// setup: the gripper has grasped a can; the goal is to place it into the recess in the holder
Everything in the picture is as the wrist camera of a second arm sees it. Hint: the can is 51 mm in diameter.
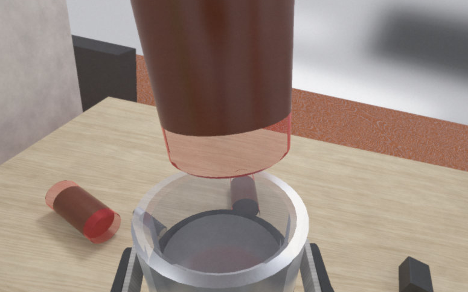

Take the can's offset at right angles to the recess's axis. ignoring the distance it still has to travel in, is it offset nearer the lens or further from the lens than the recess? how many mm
further from the lens, 24.3 mm

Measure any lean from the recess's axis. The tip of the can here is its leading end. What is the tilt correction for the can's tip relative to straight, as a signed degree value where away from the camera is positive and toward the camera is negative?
+4°

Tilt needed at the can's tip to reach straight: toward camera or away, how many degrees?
Away, 4°

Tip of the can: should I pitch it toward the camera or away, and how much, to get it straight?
Away, 4°

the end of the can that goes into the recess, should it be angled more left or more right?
left

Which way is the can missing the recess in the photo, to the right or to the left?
It's missing it to the right.
